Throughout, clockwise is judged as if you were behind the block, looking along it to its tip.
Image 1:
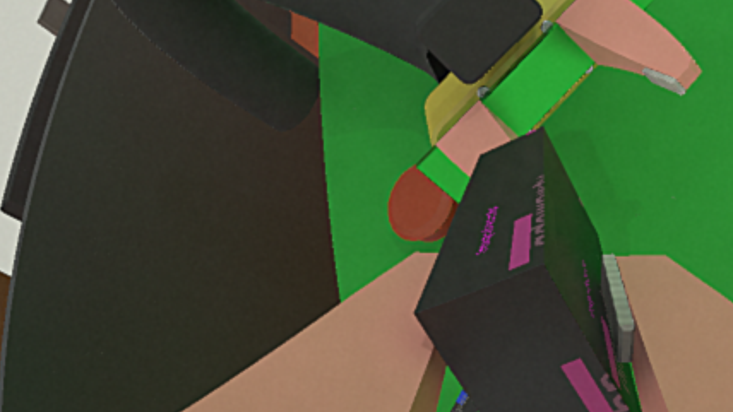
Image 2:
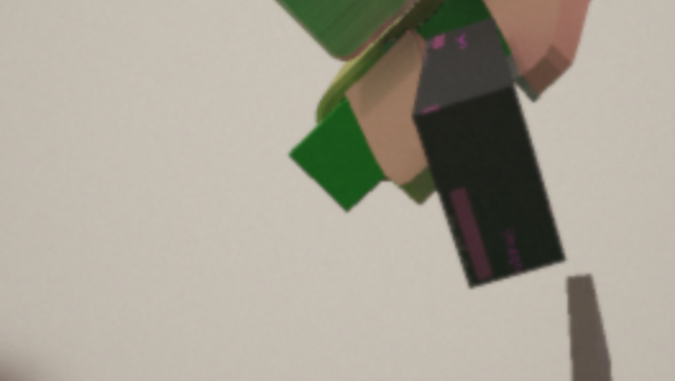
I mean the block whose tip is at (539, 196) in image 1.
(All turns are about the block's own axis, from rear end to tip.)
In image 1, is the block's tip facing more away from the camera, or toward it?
Away
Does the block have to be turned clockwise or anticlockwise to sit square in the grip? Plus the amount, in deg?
26° clockwise
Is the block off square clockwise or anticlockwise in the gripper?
Anticlockwise
